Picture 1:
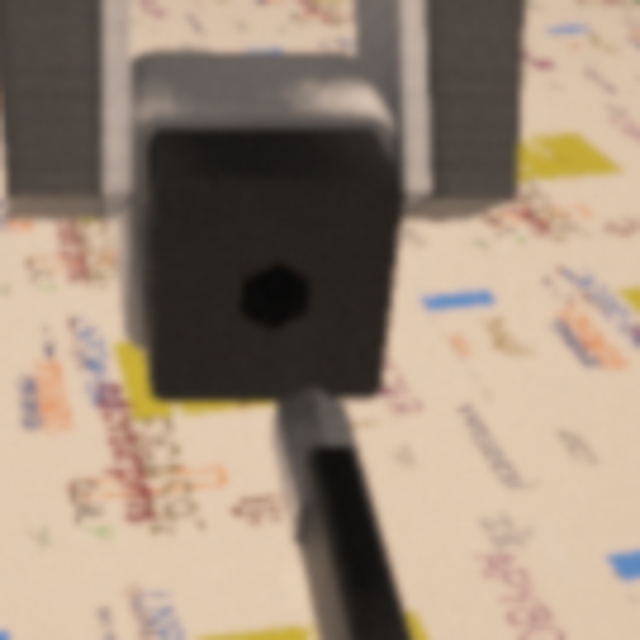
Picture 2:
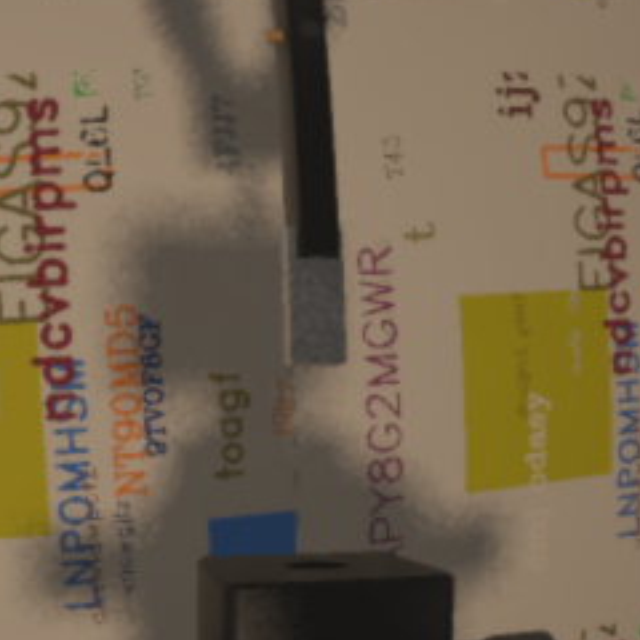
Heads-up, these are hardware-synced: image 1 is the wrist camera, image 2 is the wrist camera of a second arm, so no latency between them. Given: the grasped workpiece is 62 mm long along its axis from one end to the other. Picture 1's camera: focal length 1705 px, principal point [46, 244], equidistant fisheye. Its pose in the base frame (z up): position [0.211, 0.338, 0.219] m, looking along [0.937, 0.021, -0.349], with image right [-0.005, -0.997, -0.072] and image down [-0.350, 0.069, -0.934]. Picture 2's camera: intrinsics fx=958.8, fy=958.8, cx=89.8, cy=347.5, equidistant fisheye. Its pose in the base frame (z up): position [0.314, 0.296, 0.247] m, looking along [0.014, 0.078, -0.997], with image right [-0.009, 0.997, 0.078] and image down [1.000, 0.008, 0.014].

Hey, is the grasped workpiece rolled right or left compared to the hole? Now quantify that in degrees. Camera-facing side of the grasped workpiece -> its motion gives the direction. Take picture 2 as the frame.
0°

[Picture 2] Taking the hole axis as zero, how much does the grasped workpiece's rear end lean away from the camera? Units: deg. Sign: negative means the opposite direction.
0

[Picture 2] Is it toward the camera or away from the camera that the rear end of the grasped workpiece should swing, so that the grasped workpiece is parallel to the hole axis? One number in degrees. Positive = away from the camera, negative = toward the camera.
0
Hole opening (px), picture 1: [275, 296]
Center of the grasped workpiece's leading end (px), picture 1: [308, 420]
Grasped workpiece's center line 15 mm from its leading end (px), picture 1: [341, 552]
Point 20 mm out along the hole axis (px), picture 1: [312, 438]
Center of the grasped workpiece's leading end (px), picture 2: [315, 364]
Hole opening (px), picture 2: [316, 565]
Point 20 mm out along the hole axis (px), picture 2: [314, 339]
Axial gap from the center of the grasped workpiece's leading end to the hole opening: 17.7 mm
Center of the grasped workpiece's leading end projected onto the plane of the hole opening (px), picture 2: [316, 565]
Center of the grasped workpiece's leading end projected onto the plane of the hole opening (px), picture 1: [275, 296]
